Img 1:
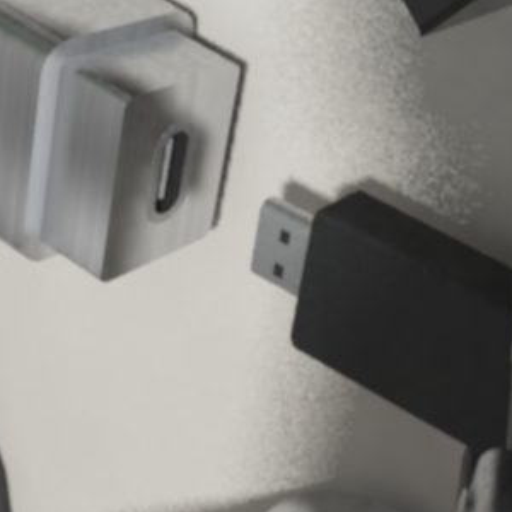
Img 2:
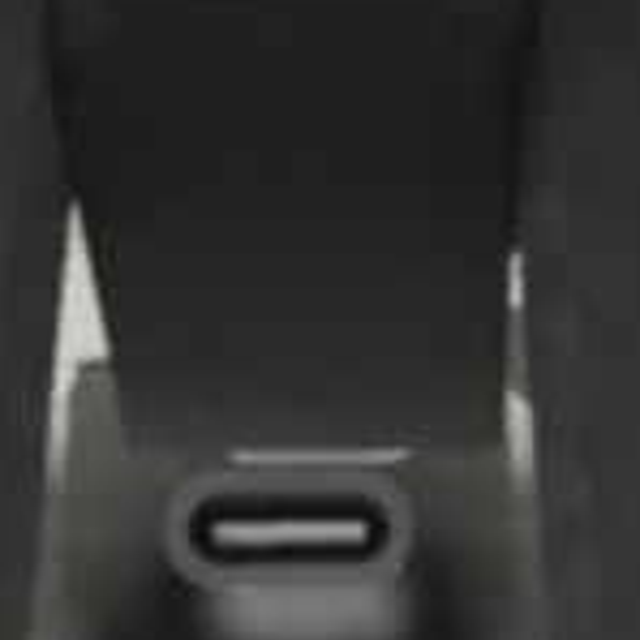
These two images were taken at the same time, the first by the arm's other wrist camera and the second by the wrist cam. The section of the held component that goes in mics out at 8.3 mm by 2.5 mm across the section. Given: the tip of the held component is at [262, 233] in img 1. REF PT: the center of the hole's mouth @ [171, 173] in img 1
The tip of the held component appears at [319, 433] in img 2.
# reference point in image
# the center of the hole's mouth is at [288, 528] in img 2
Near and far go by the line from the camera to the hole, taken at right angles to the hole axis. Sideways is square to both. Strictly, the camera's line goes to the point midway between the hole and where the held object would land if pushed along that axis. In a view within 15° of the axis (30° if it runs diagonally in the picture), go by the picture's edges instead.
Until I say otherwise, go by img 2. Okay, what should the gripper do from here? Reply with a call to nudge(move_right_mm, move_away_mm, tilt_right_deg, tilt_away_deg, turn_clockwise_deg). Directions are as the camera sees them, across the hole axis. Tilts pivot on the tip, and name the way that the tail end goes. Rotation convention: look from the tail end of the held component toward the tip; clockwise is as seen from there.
nudge(-1.2, -1.0, 2, -2, -1)
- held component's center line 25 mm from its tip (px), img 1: [487, 356]
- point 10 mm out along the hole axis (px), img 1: [250, 222]
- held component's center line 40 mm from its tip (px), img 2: [287, 21]
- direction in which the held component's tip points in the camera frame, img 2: [0.01, 0.57, 0.82]
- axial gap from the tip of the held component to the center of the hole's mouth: 11 mm
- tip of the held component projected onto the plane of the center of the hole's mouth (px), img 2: [317, 506]
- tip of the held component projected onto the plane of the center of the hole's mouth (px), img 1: [176, 181]
